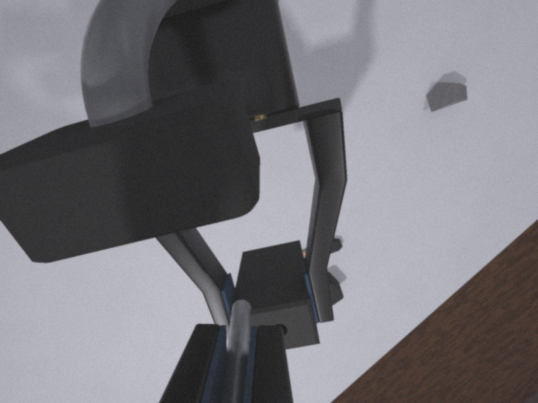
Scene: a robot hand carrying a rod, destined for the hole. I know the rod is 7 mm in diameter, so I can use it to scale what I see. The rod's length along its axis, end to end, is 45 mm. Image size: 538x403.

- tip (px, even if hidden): [241, 306]
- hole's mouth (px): [279, 330]
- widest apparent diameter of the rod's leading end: 14 px
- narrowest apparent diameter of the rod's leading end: 12 px
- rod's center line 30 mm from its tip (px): [235, 374]
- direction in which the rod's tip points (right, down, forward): [-0.03, -0.33, 0.94]
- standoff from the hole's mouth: 0.0268 m
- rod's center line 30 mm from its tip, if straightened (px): [231, 373]
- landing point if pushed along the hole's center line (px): [247, 268]
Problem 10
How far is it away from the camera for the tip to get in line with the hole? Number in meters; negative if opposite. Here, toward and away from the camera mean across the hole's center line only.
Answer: 0.0335
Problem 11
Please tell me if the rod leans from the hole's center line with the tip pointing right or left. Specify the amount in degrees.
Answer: left, 2.6°
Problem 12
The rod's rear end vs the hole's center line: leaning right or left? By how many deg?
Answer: right, 2.6°
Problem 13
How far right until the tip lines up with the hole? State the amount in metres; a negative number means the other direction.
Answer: 0.0165
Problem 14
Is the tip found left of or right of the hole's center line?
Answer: left
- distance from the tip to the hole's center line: 0.0373 m
